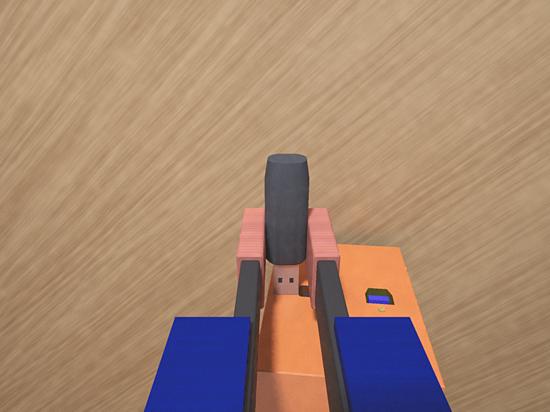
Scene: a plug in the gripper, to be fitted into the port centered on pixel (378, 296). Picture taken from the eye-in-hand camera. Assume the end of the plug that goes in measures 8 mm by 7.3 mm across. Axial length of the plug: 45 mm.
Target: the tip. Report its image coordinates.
[285, 287]

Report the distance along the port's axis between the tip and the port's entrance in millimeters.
0.2 mm

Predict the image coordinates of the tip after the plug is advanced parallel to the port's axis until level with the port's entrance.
[285, 288]

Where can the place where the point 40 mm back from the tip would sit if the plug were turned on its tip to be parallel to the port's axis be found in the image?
[287, 174]

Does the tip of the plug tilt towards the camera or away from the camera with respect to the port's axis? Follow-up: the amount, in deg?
0.0°

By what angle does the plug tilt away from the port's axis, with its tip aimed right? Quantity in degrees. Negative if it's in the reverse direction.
0.0

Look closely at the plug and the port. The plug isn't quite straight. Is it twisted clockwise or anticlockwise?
anticlockwise
